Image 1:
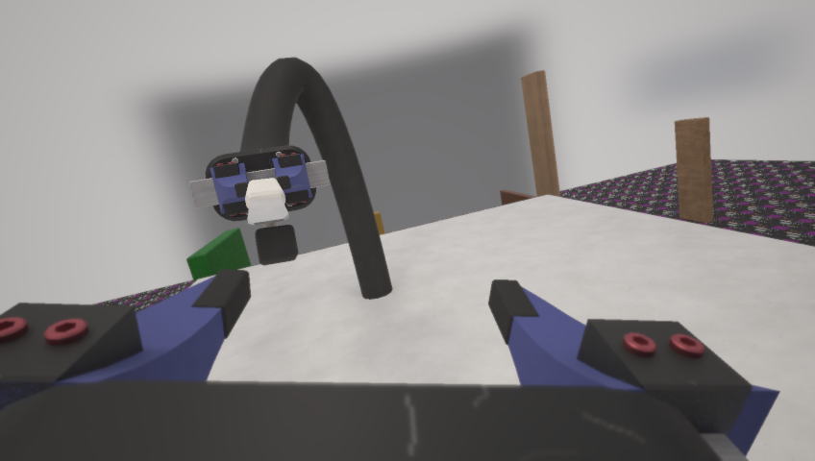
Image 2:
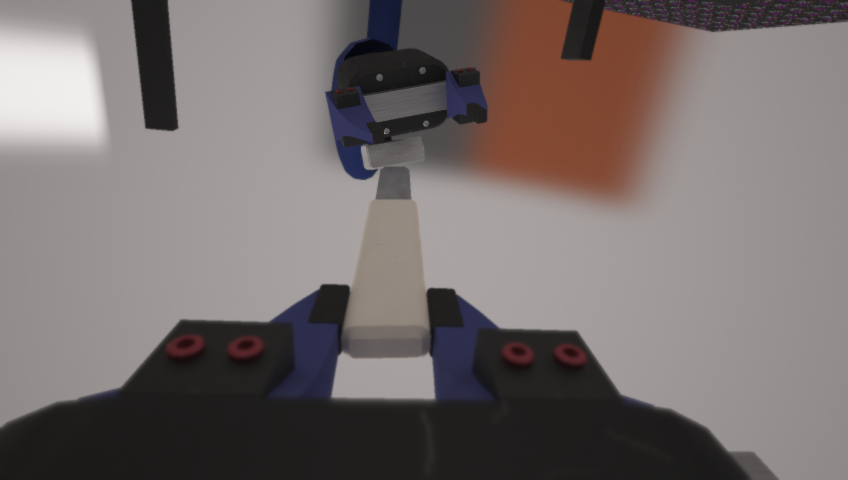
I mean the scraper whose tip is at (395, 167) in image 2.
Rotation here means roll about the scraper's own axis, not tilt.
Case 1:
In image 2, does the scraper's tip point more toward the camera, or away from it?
away
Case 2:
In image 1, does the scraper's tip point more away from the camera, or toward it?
toward
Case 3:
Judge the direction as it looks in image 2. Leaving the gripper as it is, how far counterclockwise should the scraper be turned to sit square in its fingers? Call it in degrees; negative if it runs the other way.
-3
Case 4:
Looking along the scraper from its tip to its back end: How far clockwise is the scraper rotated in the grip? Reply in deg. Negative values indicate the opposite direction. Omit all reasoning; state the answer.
3
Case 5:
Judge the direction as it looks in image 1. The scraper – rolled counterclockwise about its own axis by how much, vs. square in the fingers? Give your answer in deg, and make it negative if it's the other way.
-3
